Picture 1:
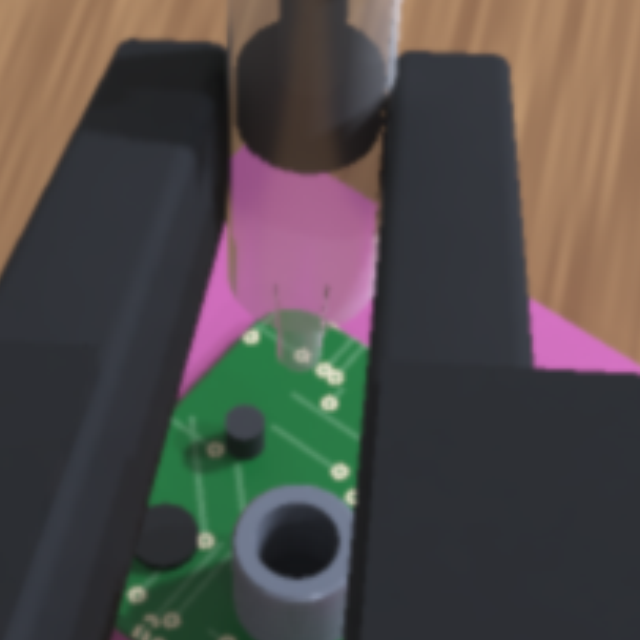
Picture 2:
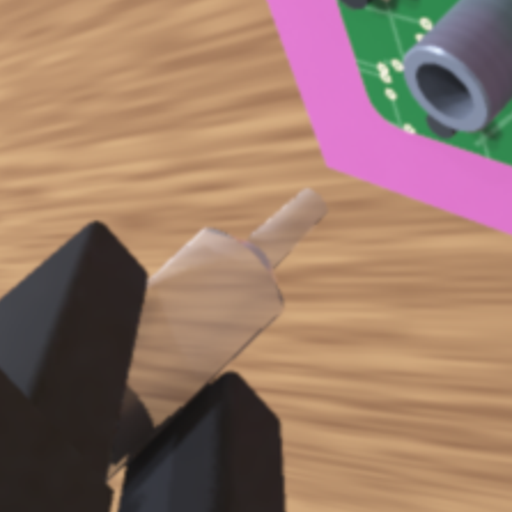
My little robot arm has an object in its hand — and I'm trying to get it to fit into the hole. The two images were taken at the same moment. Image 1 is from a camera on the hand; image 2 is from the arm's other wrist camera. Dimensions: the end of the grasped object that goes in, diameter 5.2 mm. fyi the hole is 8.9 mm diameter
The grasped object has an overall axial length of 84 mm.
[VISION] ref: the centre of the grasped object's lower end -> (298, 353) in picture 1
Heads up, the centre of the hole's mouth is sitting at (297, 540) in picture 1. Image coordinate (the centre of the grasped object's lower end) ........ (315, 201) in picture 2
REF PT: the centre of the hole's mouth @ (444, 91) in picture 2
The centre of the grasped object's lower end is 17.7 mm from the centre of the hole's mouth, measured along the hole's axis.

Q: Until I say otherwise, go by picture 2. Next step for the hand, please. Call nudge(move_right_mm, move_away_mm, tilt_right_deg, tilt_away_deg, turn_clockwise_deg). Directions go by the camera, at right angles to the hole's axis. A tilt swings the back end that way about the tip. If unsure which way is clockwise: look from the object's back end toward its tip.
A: nudge(1.8, -11.0, 1, -1, 0)
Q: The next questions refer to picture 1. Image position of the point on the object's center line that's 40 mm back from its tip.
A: (309, 91)
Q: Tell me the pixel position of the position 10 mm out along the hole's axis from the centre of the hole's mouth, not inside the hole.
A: (297, 491)
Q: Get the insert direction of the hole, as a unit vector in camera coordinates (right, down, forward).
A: [0.00, 0.63, 0.77]
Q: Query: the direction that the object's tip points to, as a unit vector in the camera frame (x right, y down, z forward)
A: [-0.02, 0.65, 0.76]
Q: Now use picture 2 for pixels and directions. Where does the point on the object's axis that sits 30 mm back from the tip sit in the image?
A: (152, 356)
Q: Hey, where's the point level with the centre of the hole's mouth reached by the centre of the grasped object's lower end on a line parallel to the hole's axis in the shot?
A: (402, 113)
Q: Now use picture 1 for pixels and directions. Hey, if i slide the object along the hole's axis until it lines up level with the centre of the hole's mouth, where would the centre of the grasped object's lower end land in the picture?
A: (298, 446)
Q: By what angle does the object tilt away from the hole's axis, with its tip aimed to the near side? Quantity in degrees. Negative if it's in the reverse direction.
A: +1
